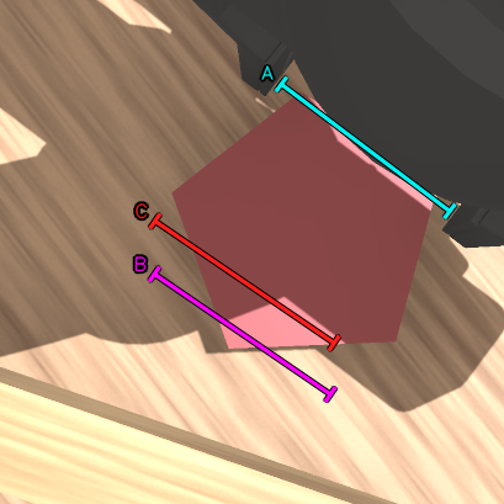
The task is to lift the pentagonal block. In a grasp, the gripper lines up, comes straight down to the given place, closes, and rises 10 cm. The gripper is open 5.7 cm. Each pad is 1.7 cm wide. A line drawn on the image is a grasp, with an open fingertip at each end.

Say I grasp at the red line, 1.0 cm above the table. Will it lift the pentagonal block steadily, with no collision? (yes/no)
no
